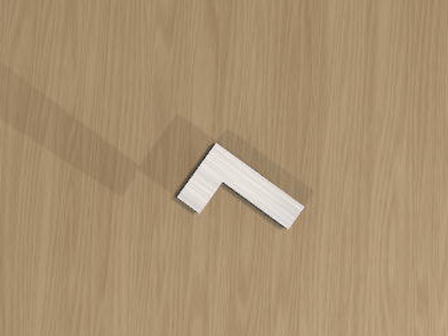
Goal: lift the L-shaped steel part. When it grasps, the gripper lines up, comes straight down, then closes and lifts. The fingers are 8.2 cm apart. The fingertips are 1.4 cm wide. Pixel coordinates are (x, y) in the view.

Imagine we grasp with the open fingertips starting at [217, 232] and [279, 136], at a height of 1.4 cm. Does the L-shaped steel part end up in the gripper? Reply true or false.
true
